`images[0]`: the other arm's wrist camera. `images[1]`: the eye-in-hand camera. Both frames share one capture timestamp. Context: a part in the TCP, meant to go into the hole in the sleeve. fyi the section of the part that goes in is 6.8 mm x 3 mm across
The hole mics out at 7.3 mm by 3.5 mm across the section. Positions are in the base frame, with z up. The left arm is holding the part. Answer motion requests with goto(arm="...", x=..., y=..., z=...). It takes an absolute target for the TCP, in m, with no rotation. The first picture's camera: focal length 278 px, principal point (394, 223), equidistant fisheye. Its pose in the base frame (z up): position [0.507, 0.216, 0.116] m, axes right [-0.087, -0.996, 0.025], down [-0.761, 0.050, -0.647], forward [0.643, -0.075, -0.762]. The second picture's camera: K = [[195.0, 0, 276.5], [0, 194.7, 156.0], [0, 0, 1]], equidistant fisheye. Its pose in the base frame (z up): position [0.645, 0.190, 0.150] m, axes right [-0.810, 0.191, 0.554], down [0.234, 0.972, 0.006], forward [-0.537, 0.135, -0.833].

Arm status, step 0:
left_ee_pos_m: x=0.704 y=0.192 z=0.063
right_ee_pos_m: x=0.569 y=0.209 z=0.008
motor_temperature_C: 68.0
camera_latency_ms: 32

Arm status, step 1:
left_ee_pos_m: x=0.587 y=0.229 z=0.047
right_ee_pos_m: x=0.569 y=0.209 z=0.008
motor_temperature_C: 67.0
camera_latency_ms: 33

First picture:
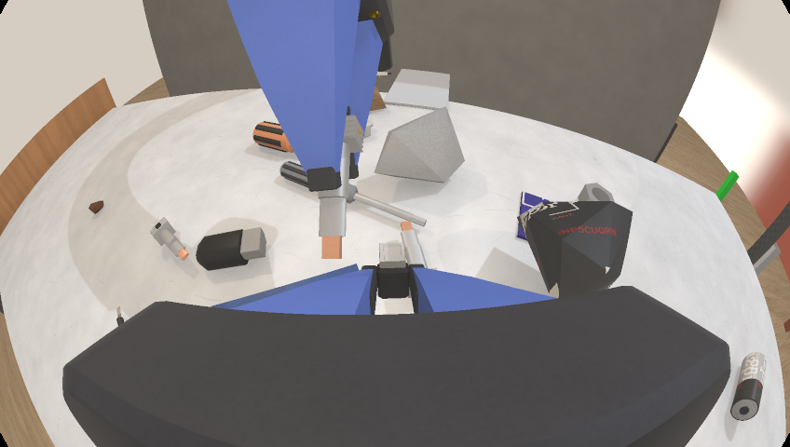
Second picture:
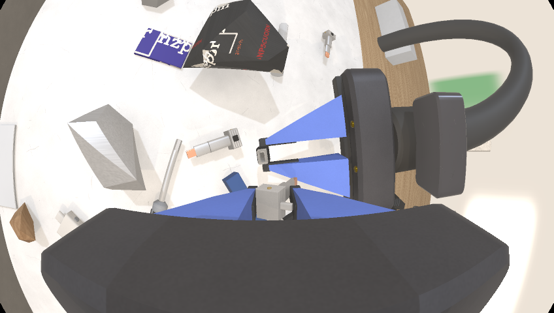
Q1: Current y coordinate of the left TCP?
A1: 0.229

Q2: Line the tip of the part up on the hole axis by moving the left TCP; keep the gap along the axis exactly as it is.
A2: goto(arm="left", x=0.605, y=0.207, z=0.035)

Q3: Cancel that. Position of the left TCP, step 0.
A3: x=0.704 y=0.192 z=0.063
